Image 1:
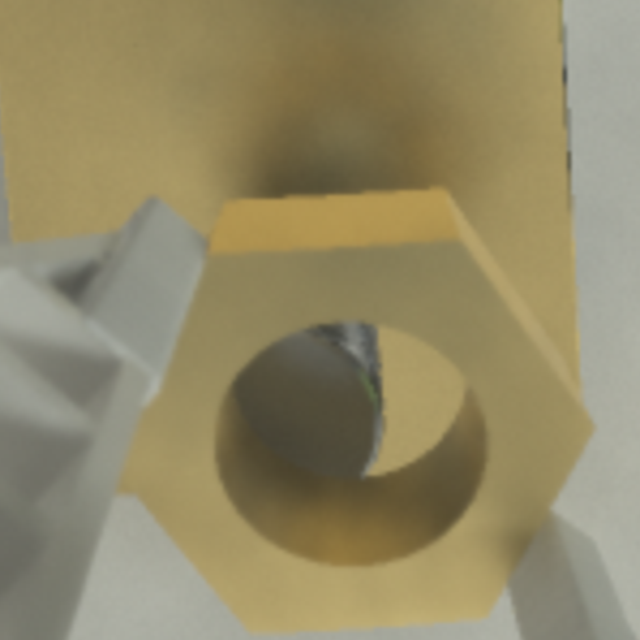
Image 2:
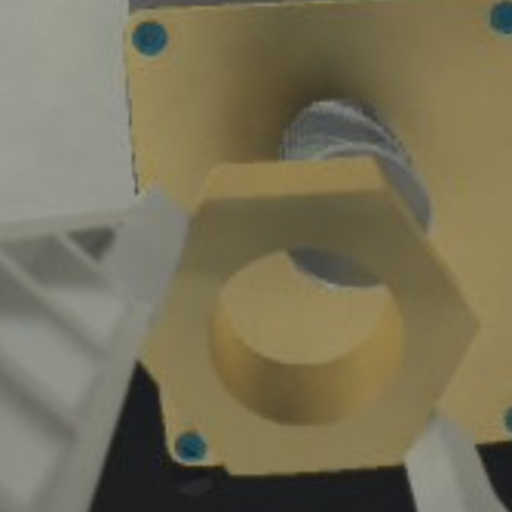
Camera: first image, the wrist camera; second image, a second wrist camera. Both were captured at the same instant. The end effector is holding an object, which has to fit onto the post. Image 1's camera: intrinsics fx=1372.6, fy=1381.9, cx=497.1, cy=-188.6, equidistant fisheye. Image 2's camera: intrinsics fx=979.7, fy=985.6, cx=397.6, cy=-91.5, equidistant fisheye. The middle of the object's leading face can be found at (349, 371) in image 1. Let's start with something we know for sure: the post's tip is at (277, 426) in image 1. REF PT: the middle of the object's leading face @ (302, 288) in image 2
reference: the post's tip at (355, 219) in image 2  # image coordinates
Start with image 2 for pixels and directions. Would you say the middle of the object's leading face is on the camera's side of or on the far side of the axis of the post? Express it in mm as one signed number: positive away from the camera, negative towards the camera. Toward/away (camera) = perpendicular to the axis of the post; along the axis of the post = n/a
8
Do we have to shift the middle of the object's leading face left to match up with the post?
no
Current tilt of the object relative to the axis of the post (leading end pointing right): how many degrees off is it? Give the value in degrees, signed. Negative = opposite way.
0
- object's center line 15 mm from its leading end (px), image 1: (350, 426)
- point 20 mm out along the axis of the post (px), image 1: (268, 504)
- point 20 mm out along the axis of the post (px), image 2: (365, 259)
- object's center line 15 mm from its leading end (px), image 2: (304, 325)
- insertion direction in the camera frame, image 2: [-0.11, 0.05, 0.99]
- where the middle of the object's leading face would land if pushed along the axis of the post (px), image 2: (302, 275)
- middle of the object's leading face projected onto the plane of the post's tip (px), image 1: (348, 353)
